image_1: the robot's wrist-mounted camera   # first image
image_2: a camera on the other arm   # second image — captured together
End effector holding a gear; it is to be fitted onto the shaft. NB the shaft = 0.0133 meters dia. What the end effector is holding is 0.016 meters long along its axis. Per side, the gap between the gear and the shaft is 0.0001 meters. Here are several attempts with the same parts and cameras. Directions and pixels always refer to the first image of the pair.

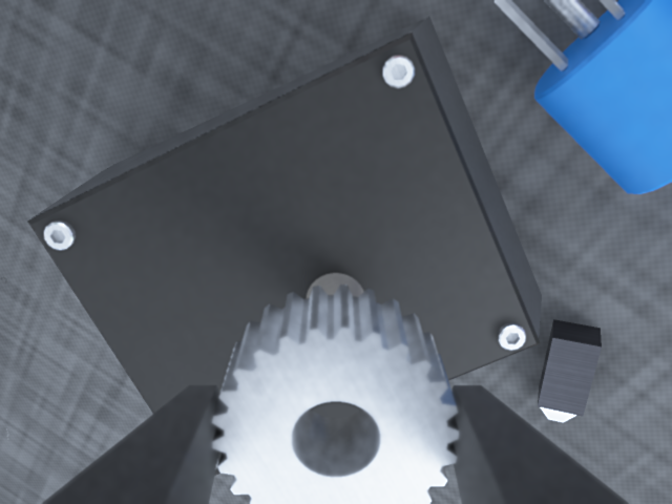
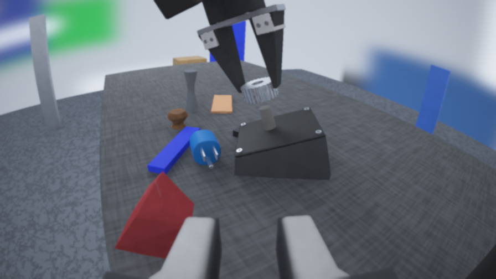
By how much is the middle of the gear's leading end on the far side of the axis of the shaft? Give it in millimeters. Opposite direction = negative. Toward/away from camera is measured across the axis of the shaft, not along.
0.0
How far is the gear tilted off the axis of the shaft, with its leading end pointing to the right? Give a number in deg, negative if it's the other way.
0

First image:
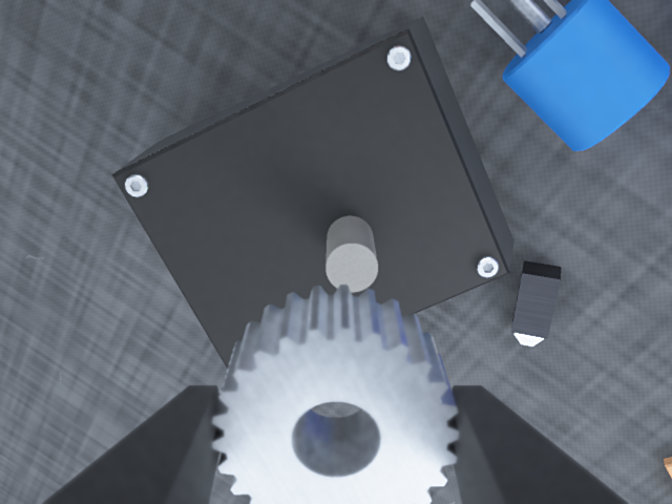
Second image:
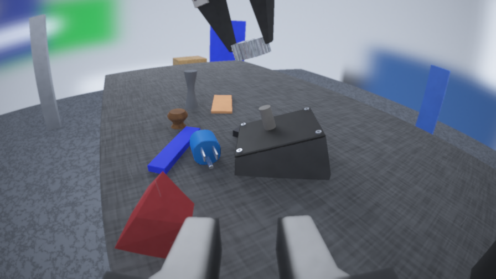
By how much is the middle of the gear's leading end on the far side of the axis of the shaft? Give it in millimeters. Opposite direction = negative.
-0.2
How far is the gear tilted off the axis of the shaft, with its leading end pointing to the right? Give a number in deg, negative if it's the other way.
0

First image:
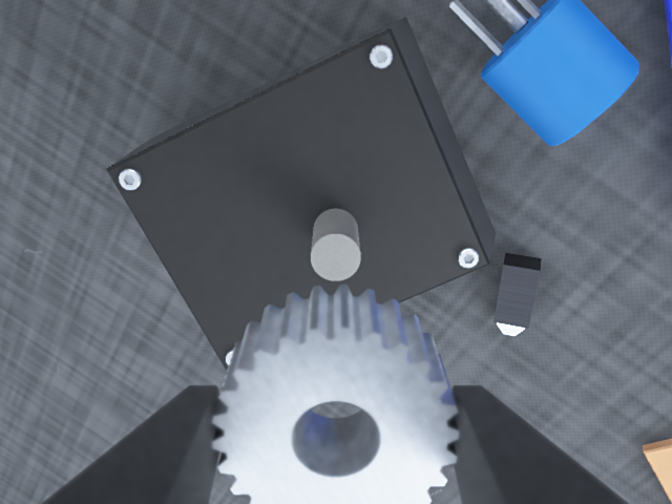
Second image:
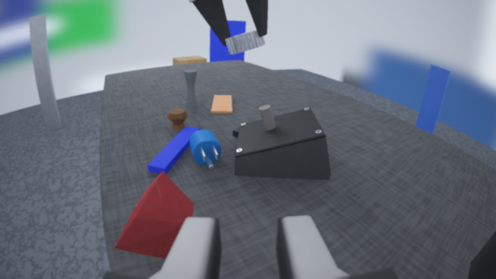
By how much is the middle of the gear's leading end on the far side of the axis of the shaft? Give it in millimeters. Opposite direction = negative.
0.0
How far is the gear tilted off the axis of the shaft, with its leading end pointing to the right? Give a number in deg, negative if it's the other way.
0
